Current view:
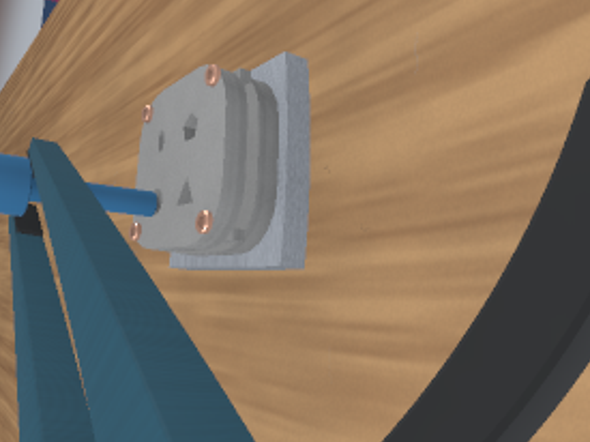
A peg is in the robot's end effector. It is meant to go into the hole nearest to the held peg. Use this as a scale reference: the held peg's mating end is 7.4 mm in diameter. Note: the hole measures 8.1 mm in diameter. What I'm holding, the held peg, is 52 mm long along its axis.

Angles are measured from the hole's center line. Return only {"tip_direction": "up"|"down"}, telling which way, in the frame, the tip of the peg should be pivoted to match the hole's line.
{"tip_direction": "down"}
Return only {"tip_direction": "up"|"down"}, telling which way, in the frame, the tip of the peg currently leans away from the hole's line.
{"tip_direction": "up"}
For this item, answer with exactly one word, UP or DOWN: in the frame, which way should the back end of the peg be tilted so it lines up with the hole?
UP
